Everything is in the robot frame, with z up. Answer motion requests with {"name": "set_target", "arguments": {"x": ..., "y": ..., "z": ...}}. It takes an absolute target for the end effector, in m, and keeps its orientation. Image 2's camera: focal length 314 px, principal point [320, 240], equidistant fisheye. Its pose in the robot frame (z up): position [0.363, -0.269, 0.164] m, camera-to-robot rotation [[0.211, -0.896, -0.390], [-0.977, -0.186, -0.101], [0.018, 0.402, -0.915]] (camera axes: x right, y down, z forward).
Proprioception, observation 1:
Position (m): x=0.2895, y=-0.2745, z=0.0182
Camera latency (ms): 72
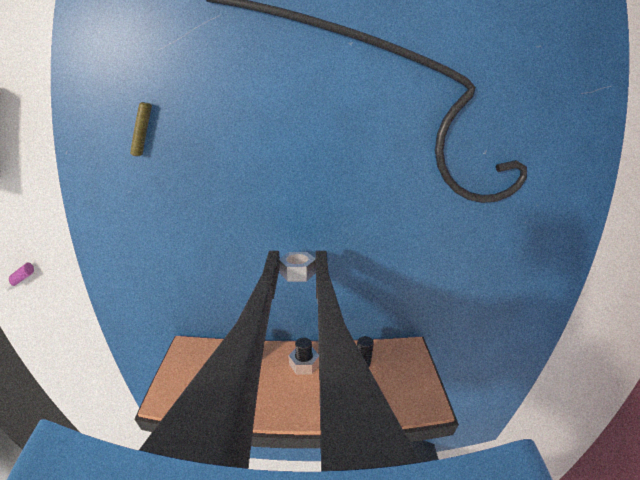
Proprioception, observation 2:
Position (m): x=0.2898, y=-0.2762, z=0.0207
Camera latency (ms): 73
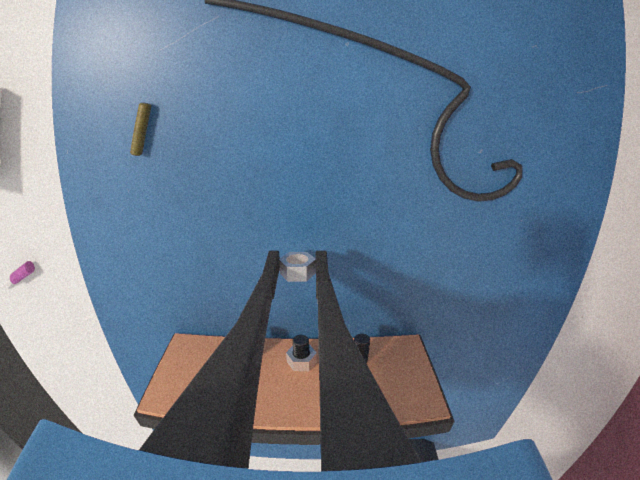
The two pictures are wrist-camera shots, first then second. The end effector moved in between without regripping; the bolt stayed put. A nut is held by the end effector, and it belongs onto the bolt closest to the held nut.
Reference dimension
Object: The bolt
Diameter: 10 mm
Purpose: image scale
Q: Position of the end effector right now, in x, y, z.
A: x=0.2898, y=-0.2762, z=0.0207

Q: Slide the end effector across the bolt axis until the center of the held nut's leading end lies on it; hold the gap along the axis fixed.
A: {"name": "set_target", "arguments": {"x": 0.2898, "y": -0.2763, "z": 0.0210}}

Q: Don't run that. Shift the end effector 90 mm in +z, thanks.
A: {"name": "set_target", "arguments": {"x": 0.2898, "y": -0.2762, "z": 0.1107}}

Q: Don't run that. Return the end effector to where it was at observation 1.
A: {"name": "set_target", "arguments": {"x": 0.2895, "y": -0.2745, "z": 0.0182}}
